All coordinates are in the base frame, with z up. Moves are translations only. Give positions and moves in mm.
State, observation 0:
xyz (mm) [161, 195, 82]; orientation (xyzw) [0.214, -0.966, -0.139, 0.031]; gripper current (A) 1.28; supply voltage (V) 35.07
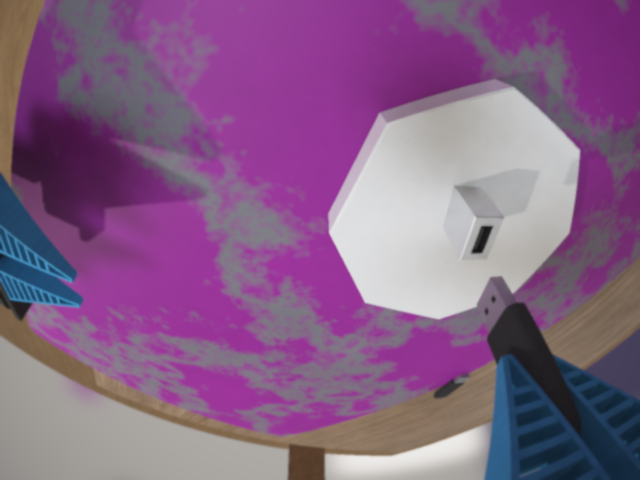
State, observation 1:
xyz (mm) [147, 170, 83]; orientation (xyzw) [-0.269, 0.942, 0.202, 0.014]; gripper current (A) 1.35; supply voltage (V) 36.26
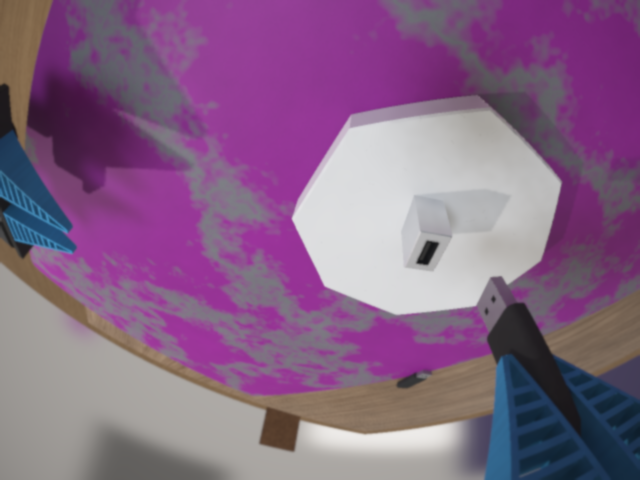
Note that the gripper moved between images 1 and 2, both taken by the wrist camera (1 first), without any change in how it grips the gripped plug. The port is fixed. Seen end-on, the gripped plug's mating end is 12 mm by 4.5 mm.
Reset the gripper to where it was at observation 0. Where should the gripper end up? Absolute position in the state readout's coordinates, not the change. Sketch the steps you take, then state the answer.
Now at [147, 170, 83]
Move by [14, 25, -1]
x: 147 + 14 = 161
y: 170 + 25 = 195
z: 83 - 1 = 82
Answer: [161, 195, 82]
